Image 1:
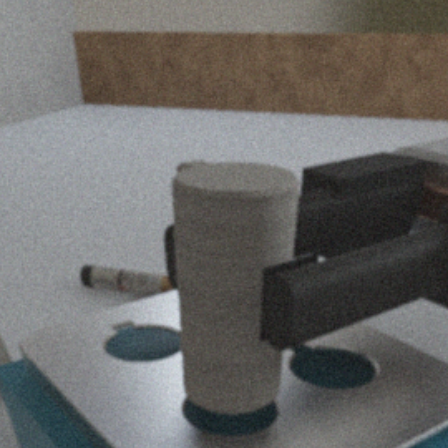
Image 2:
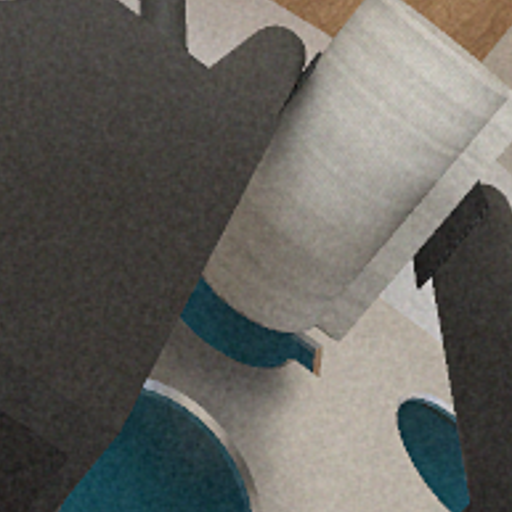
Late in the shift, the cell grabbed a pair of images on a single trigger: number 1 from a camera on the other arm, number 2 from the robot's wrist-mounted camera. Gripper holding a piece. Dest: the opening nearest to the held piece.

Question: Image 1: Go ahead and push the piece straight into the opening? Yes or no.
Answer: Yes. It's lined up and straight, so push it straight in.
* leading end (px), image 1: [231, 388]
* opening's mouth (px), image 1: [230, 406]
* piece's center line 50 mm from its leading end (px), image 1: [234, 229]
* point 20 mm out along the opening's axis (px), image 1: [231, 354]
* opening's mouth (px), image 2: [231, 297]
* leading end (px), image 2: [252, 272]
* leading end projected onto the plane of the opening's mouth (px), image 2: [231, 297]
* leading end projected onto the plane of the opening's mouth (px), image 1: [231, 406]
